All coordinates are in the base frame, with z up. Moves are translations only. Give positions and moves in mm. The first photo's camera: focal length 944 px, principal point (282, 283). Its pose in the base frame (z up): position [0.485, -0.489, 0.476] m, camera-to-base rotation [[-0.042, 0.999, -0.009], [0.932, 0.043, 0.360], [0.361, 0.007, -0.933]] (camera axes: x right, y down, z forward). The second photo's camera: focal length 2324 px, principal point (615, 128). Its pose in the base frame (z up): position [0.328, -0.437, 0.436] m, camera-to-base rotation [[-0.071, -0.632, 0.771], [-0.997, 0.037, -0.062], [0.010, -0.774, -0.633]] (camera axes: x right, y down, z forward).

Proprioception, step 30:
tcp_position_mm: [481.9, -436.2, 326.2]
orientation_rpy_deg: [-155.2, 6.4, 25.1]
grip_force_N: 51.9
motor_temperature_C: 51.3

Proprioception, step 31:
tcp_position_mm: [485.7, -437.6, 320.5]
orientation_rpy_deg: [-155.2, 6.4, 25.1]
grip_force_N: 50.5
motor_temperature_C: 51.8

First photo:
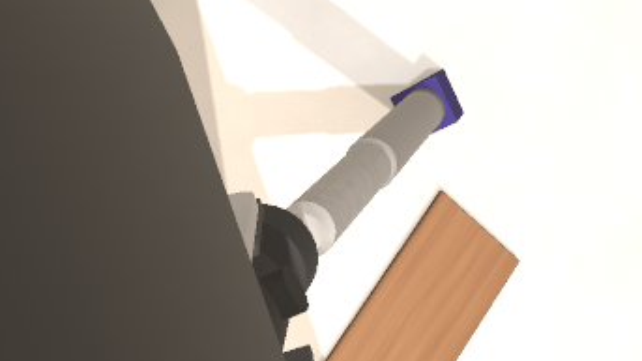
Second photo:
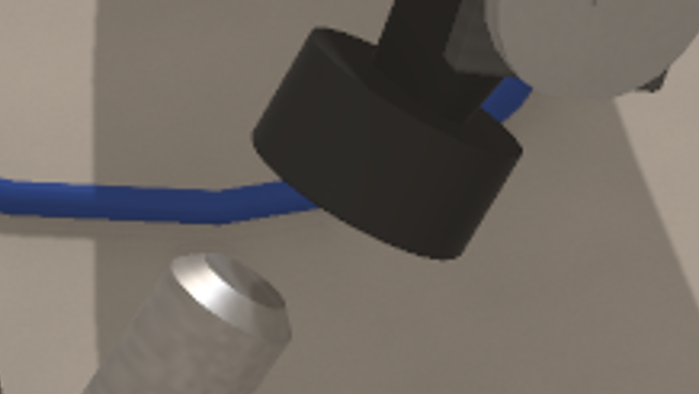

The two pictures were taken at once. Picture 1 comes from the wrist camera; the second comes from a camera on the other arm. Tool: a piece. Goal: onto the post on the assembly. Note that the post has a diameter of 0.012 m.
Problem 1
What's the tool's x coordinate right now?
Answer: 485.7

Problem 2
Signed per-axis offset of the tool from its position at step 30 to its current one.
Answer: [3.8, -1.4, -5.7]

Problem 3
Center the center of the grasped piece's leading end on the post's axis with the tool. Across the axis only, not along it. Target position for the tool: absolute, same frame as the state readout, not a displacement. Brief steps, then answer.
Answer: Now at [485.7, -437.6, 320.5]
Move by [-1.1, 3.1, 3.1]
x: 485.7 - 1.1 = 484.6
y: -437.6 + 3.1 = -434.5
z: 320.5 + 3.1 = 323.6
=> [484.6, -434.5, 323.6]
